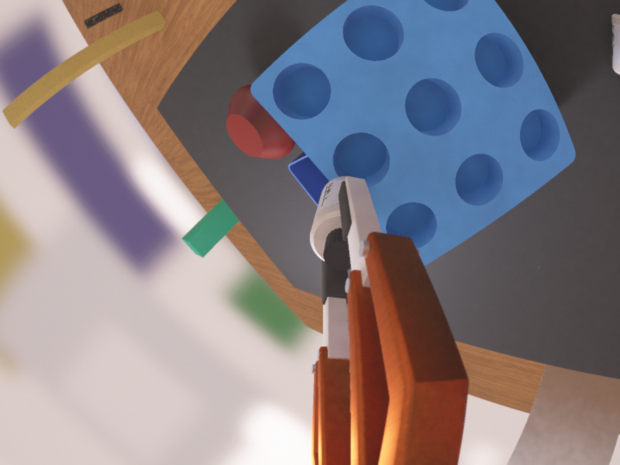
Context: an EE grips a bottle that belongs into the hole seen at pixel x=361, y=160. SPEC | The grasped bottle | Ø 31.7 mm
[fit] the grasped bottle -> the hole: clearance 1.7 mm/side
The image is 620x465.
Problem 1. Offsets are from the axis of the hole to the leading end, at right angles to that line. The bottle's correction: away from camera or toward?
Toward the camera.
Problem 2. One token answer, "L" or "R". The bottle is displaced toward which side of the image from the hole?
L
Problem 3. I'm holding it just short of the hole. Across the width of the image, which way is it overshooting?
To the left.
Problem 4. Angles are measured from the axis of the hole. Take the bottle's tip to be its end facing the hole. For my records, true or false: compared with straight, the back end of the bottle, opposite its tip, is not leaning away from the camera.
False
